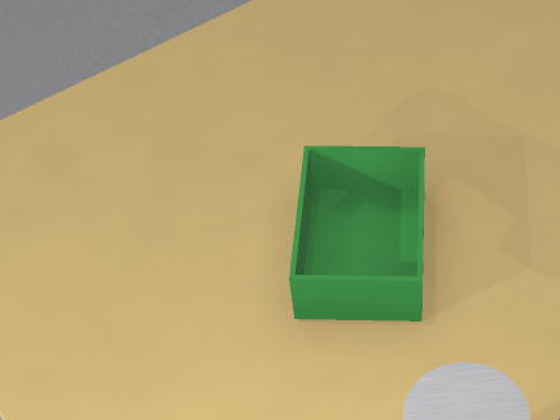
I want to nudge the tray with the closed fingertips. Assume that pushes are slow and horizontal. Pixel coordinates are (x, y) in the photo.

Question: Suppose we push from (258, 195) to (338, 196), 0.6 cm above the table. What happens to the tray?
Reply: It slides, and turns clockwise by about 25° (seen from above).
